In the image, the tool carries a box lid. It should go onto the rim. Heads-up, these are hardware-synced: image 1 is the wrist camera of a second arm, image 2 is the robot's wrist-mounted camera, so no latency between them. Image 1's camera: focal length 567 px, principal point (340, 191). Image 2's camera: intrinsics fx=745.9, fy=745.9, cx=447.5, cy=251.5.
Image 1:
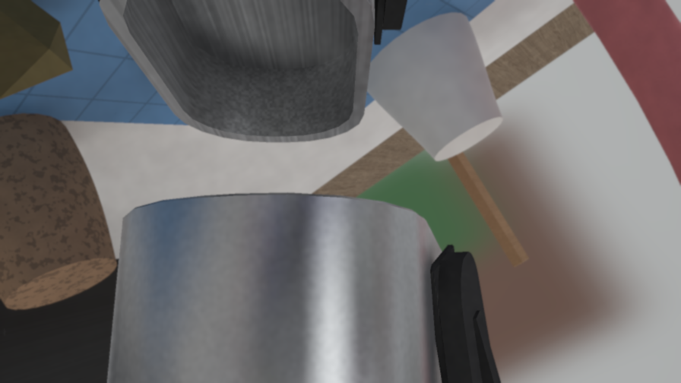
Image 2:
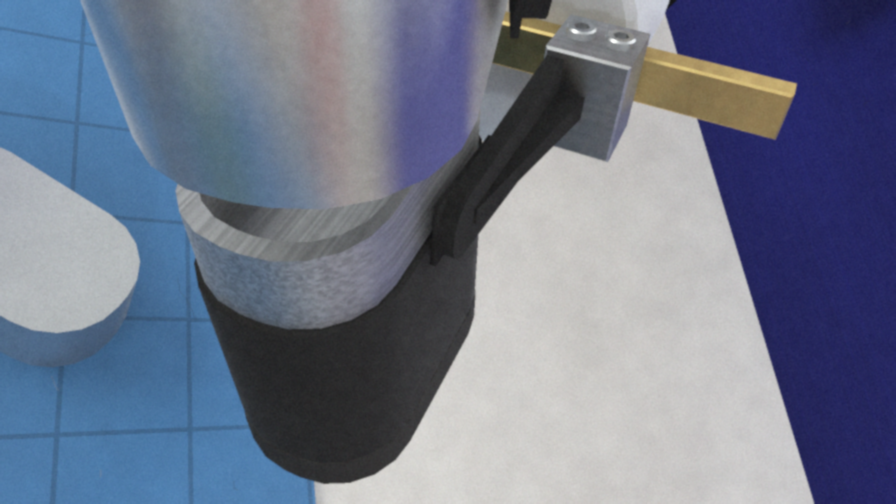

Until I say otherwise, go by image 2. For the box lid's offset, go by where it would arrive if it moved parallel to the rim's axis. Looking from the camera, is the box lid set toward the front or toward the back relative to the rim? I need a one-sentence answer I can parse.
It is set toward the front.
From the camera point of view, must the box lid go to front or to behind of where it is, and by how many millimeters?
To behind, 11.1 mm
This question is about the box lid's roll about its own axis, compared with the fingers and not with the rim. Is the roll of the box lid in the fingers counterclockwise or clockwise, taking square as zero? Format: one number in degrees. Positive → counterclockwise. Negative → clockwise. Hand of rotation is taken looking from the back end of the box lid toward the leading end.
-11
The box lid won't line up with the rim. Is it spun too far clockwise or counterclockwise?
It's spun 14° too far counterclockwise.
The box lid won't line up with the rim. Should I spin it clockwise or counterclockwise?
Spin it 14° clockwise.
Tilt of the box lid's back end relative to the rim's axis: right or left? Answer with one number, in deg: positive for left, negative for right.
0
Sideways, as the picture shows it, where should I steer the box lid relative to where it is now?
Further left
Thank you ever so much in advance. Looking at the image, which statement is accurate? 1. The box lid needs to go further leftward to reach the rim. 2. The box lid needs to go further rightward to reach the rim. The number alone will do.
1
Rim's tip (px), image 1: (257, 77)
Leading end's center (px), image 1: (310, 242)
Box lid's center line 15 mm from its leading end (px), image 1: (309, 345)
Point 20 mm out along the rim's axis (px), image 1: (252, 211)
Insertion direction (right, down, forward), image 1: [0.00, -0.97, 0.24]
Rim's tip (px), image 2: (341, 124)
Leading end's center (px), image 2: (344, 29)
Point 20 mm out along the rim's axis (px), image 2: (327, 5)
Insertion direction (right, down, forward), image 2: [-0.01, 0.67, 0.74]
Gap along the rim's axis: 23.0 mm
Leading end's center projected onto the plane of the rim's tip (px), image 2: (358, 170)
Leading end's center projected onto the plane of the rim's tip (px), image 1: (312, 100)
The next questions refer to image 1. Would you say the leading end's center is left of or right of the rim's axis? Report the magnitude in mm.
Right, 8.4 mm
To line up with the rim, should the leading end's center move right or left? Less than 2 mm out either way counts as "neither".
Left
